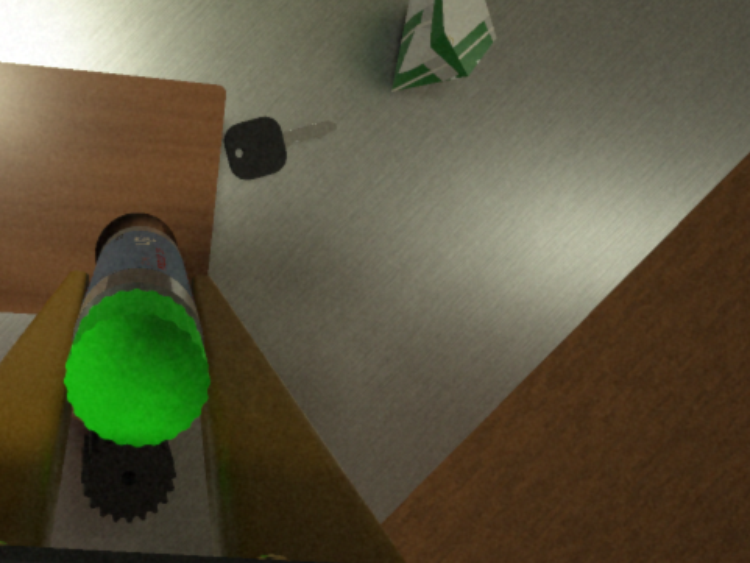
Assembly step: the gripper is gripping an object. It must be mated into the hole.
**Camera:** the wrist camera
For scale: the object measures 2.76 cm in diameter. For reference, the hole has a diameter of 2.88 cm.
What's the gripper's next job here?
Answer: Swing the object's tail end 7° to the right and 6° toward the top of the picture, pivoting on its leading end. Move the object 0.7 mm to the left and 2.8 mm toward the top of the picture. Then push it straight in.
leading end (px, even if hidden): (140, 265)
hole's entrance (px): (136, 254)
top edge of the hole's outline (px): (136, 212)
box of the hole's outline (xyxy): [94, 212, 178, 295]
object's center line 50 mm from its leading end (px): (138, 330)
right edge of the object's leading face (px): (175, 266)
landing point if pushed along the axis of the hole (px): (138, 262)
